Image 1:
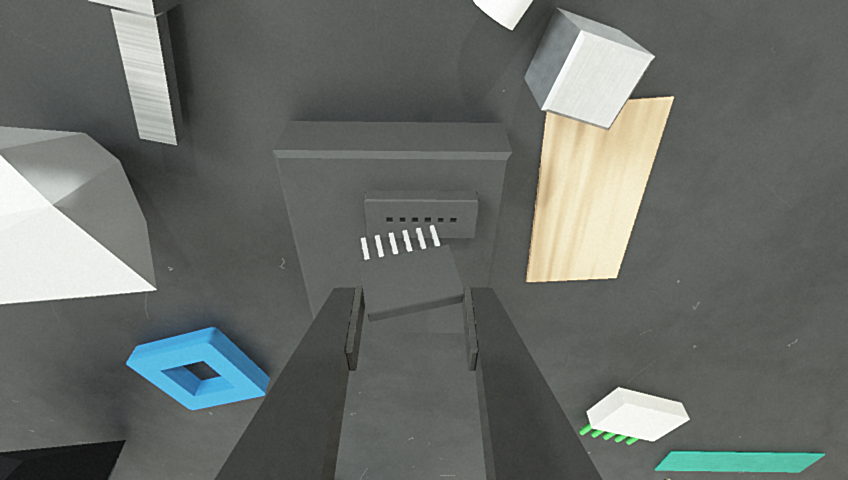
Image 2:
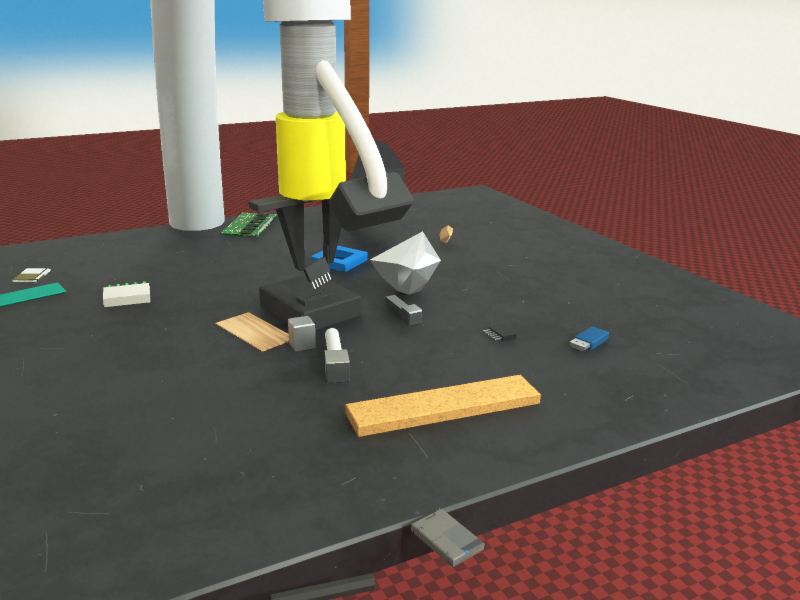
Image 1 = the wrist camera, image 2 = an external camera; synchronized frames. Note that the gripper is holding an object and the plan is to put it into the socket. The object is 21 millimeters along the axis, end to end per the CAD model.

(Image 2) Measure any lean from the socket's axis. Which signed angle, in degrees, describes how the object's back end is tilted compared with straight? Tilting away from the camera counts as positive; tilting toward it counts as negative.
+6°

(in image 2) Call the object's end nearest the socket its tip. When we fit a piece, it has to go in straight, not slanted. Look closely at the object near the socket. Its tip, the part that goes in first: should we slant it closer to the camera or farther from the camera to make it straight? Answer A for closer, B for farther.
B

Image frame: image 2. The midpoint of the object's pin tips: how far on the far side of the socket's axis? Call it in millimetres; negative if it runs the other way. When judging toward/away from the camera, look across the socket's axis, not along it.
0.1

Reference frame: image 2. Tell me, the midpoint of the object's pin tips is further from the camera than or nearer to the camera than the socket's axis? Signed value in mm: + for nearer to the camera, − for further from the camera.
-0.1

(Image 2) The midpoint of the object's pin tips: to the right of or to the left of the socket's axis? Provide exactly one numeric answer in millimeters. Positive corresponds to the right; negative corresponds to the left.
7.1

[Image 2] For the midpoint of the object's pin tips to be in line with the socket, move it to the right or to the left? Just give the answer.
Left

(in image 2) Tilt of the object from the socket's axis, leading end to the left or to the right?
Right
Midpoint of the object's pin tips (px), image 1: (397, 232)
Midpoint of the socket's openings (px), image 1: (421, 220)
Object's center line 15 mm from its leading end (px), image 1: (411, 285)
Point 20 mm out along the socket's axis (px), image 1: (421, 271)
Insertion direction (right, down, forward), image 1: [0.00, -0.64, 0.77]
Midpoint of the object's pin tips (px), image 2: (322, 283)
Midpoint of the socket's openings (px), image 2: (314, 294)
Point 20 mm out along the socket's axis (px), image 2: (314, 273)
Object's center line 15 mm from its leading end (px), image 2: (316, 268)
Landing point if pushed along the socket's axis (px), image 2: (323, 294)
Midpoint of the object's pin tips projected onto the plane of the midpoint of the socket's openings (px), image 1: (399, 208)

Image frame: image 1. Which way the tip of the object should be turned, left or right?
It should be turned to the right.

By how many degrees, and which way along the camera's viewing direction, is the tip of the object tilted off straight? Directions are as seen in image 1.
16° toward the camera

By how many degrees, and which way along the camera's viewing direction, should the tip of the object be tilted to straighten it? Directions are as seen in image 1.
16° away from the camera
